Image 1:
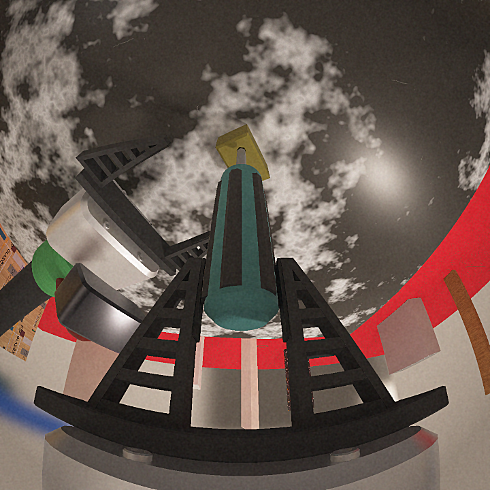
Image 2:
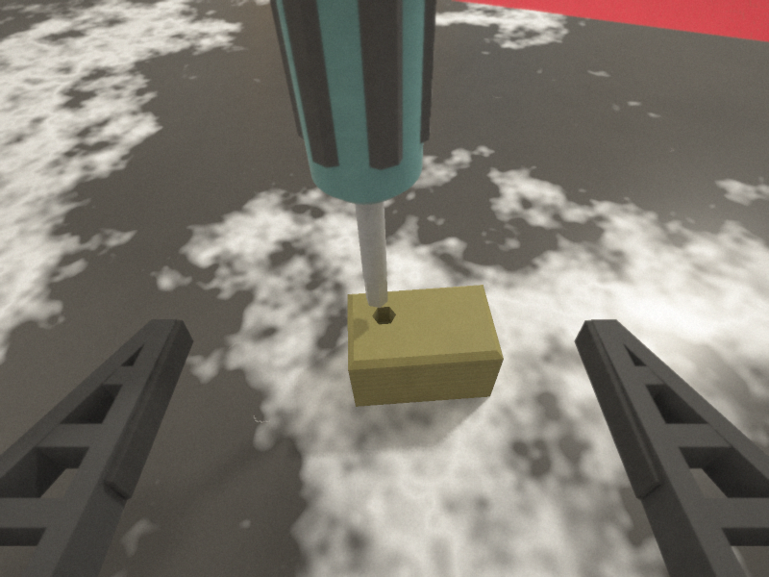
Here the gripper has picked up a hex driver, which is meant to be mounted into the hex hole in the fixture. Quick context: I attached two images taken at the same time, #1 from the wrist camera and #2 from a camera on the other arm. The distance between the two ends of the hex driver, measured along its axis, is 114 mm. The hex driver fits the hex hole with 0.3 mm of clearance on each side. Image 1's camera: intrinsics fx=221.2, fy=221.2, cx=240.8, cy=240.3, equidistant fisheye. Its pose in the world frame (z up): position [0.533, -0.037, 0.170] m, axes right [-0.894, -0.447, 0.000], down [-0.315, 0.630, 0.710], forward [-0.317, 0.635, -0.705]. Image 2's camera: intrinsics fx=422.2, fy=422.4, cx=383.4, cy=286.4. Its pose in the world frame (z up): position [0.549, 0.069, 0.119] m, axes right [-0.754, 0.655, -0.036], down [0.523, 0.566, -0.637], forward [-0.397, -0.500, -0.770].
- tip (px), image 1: (241,151)
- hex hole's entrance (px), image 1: (241,150)
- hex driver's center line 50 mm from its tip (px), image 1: (241,191)
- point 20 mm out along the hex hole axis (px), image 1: (241,162)
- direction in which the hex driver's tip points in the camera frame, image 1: [0.00, -0.71, 0.70]
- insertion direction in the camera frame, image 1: [0.00, -0.71, 0.70]
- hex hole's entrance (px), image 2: (384,315)
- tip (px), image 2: (377,300)
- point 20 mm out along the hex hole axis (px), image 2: (381,266)
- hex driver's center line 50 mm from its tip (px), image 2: (363,125)
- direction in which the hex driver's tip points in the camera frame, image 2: [0.04, 0.64, 0.77]
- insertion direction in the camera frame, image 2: [0.04, 0.64, 0.77]
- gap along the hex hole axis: 0.0061 m
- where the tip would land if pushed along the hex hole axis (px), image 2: (378,313)
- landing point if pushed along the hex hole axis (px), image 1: (241,148)

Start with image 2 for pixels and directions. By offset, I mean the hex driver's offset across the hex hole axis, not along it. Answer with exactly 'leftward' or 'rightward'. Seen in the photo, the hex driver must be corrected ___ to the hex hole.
rightward

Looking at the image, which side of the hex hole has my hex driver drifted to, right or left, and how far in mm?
Left, 1.6 mm

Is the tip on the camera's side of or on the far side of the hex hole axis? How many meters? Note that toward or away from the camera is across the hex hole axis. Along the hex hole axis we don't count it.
far side, 0.0008 m

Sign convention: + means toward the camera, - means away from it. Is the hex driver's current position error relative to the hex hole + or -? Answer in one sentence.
The error is -.

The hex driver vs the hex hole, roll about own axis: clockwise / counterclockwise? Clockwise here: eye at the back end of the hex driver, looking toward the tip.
clockwise

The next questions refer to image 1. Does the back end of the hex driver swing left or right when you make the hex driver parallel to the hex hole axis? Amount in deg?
0°
